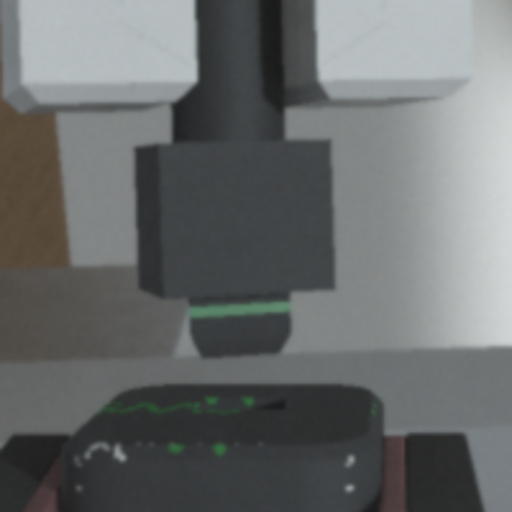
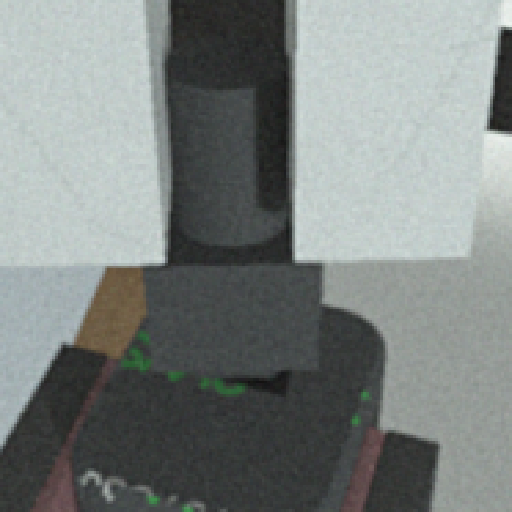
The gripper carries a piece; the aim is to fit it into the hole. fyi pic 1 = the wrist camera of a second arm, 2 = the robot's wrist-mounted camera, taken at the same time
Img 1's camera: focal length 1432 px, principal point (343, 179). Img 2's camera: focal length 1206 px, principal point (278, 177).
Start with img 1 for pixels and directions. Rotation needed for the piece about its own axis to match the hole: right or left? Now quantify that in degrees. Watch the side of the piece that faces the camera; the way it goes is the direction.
20° left

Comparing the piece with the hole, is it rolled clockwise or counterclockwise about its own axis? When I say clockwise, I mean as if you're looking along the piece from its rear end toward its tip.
counterclockwise

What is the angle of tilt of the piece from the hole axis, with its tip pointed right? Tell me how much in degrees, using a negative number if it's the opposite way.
1

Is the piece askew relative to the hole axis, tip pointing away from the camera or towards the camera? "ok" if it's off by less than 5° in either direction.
ok

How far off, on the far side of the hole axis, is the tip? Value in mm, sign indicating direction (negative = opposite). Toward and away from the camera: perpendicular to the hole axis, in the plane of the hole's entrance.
-4

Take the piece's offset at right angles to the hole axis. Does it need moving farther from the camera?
Yes.
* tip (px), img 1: (236, 353)
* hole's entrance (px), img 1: (242, 403)
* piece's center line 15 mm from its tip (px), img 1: (230, 182)
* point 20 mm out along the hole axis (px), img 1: (239, 182)
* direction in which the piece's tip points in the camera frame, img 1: [0.03, 1.00, 0.01]
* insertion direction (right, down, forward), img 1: [0.01, 1.00, 0.02]
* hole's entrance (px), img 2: (250, 366)
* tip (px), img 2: (236, 361)
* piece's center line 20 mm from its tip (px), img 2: (231, 201)
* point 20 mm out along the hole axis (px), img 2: (251, 218)
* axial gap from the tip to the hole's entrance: 5 mm
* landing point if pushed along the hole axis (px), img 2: (236, 396)
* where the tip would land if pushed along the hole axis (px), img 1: (236, 412)
